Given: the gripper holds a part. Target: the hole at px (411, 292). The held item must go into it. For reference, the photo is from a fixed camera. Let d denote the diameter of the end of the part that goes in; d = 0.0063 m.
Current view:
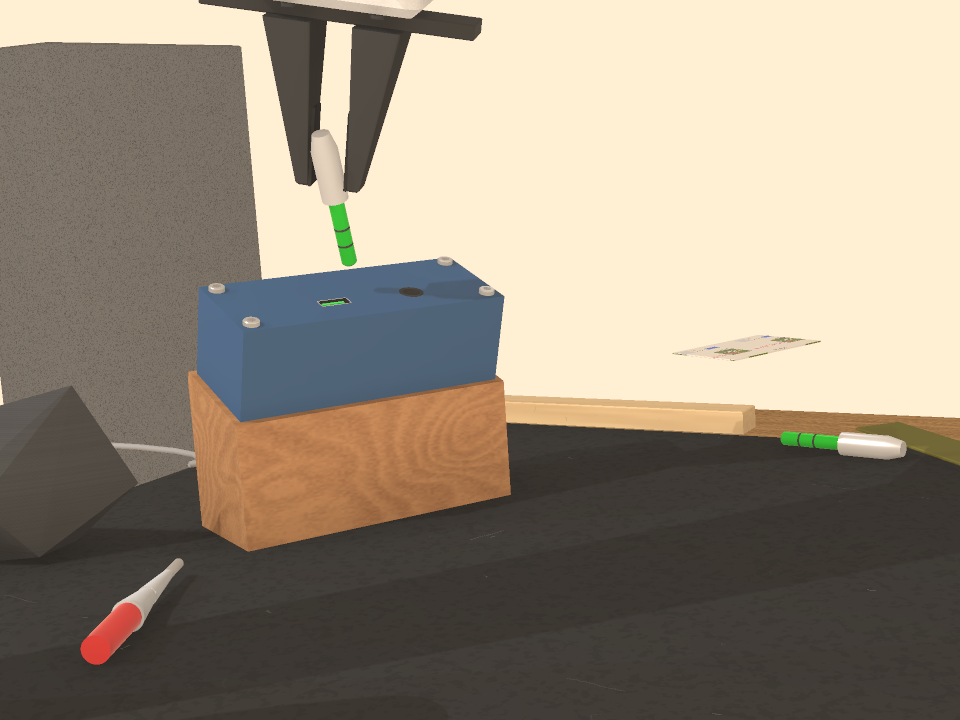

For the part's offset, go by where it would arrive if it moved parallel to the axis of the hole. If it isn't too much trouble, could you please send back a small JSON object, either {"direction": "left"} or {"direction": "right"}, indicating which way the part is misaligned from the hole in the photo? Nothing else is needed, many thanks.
{"direction": "left"}
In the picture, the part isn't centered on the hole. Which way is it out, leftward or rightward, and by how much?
Leftward, 25.9 mm
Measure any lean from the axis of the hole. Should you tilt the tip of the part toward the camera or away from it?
toward
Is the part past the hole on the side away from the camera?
No
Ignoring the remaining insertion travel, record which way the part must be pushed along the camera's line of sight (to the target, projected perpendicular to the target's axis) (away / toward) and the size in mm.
Away, 3.6 mm
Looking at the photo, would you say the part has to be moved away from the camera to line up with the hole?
Yes
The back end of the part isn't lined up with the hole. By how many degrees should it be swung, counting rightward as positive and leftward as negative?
+14°
